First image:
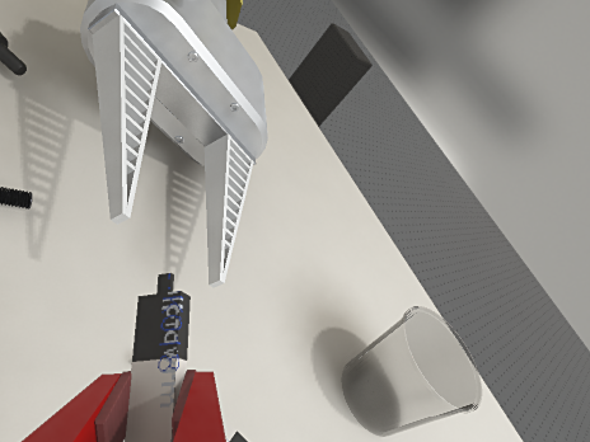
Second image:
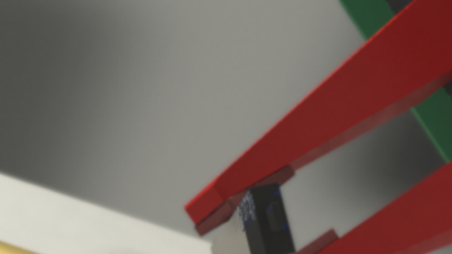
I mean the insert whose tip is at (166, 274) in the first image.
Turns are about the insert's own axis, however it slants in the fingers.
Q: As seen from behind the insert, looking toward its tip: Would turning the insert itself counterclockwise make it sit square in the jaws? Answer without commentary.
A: no
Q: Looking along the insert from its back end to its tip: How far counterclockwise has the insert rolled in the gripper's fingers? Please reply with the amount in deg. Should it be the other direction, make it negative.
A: 21
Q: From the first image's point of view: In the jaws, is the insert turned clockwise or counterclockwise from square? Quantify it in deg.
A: 21° counterclockwise
